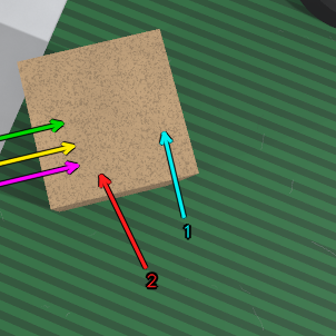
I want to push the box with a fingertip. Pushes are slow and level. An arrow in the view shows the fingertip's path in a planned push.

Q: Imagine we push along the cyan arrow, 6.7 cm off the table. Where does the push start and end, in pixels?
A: From (183, 216) to (164, 133)

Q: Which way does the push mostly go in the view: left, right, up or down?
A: up

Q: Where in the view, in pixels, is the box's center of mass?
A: (102, 132)

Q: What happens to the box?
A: It slides, and turns counterclockwise by about 35° (seen from above).
